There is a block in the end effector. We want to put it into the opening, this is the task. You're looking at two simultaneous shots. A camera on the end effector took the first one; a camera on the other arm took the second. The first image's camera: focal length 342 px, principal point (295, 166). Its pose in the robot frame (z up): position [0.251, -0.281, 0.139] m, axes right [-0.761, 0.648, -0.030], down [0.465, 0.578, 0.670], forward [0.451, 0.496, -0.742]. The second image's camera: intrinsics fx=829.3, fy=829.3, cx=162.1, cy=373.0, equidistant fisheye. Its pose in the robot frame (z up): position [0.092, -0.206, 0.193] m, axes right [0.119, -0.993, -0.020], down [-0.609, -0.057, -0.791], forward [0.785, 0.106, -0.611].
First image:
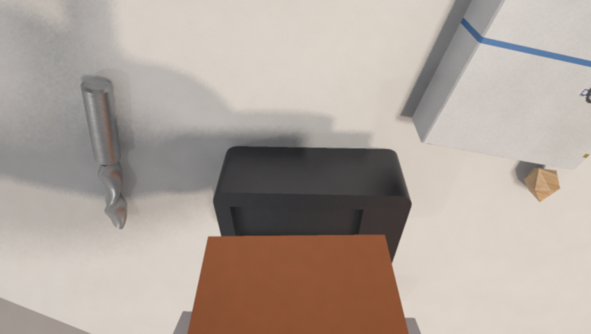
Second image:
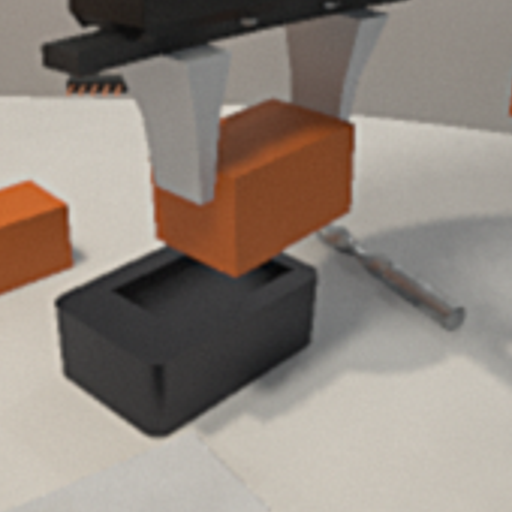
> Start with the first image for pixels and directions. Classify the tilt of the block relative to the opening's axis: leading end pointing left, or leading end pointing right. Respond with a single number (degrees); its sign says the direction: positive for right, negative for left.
-2
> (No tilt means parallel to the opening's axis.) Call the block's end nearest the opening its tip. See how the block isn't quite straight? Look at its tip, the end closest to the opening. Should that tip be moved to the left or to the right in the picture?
Right
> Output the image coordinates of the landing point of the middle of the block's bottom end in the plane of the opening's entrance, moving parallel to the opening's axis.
(298, 198)
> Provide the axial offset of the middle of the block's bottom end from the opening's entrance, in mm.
29.8 mm
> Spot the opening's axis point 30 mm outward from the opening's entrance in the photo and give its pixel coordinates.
(294, 297)
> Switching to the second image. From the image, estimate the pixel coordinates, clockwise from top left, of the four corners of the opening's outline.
(110, 290), (223, 235), (294, 269), (181, 331)
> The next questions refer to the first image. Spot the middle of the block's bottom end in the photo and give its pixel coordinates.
(296, 264)
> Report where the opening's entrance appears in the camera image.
(296, 233)
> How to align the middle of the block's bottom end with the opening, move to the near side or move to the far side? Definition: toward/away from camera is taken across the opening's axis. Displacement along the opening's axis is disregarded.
far side
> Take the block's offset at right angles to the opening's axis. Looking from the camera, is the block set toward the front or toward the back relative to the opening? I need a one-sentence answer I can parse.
It is set toward the front.
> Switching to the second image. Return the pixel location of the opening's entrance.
(204, 279)
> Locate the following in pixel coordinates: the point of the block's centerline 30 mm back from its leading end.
(255, 133)
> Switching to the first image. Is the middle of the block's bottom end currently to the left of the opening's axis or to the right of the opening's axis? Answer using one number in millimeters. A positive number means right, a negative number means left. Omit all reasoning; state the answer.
+0.4
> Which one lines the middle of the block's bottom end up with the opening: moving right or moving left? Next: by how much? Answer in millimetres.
left, 0.4 mm
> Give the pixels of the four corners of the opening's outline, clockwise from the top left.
(229, 206), (363, 209), (354, 256), (239, 253)
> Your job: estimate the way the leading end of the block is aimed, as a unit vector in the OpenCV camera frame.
[-0.01, -0.68, 0.73]
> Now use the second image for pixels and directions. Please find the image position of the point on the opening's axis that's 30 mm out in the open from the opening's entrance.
(205, 199)
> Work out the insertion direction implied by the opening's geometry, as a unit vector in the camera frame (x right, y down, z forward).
[0.02, 0.79, 0.61]
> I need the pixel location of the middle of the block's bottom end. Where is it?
(256, 224)
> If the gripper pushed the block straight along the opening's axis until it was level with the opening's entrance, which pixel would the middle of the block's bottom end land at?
(252, 306)
